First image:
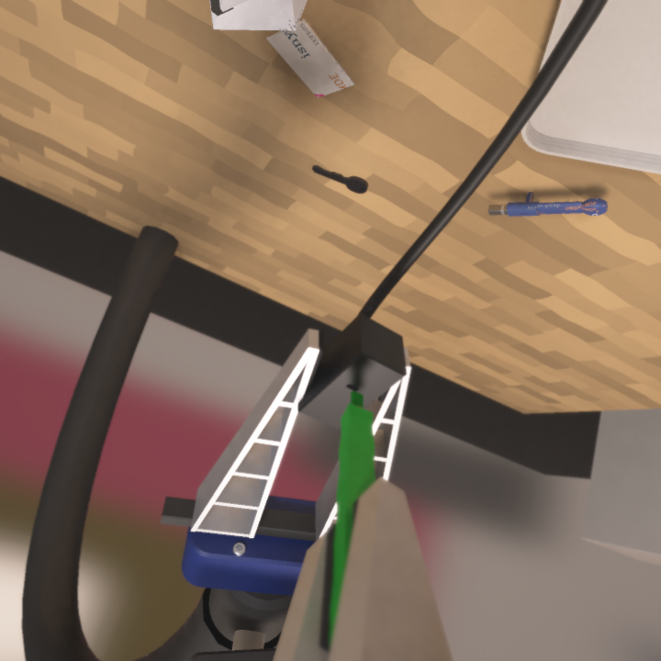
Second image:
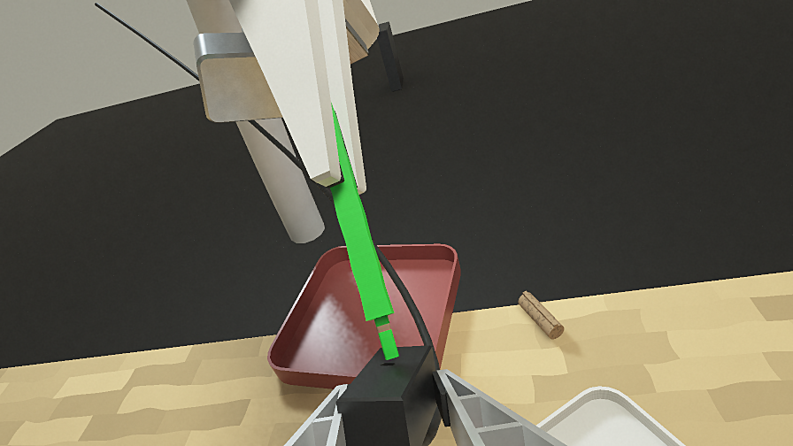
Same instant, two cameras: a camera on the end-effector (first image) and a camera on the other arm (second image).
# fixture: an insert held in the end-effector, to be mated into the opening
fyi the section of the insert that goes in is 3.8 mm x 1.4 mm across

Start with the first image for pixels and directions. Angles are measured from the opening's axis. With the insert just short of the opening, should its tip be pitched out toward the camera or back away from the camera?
Out toward the camera
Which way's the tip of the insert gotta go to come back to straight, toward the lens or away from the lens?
Toward
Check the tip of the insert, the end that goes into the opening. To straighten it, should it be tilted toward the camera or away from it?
Toward the camera
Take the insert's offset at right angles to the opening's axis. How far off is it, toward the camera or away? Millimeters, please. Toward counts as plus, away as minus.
-1.1 mm
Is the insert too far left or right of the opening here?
right
